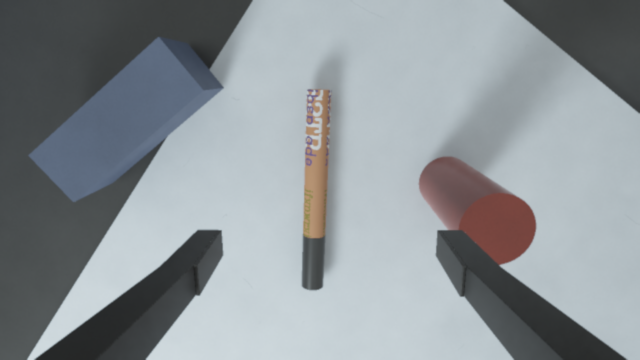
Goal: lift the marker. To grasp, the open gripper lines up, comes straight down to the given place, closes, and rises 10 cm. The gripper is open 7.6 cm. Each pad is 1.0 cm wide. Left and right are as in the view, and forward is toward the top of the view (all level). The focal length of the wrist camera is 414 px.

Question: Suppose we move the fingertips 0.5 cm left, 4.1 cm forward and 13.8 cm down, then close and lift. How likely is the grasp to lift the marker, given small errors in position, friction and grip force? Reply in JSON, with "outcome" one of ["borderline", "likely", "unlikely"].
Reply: {"outcome": "likely"}

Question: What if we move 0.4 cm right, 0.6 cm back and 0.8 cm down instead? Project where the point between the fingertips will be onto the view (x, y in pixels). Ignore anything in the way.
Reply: (340, 249)

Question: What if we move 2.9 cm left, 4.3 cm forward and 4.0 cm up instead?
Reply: (207, 138)

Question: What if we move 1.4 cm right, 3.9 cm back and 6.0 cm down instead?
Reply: (355, 267)

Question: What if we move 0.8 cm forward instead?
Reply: (329, 220)

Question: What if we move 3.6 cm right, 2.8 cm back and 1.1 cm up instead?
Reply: (432, 331)

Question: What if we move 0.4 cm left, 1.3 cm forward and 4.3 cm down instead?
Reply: (320, 178)

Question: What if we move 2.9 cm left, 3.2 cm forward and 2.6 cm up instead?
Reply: (226, 171)

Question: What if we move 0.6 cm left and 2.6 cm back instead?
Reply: (311, 306)
